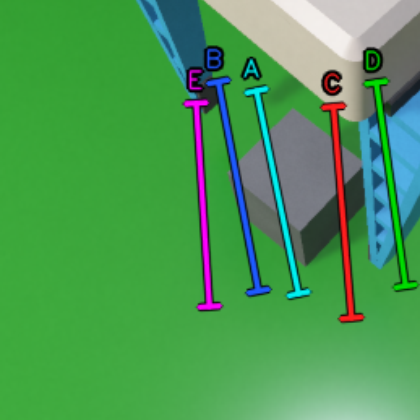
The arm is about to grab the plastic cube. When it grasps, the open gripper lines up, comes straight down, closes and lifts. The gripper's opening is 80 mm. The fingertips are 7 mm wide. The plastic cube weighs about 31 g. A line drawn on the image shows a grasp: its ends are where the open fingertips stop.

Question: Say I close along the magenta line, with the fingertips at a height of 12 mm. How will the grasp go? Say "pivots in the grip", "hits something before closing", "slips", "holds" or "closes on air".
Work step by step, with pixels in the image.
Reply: Open fingertips: (196, 103) and (209, 306)
Way in: clear.
Between the pads: nothing. They close 8 mm to the side of it.
Answer: closes on air
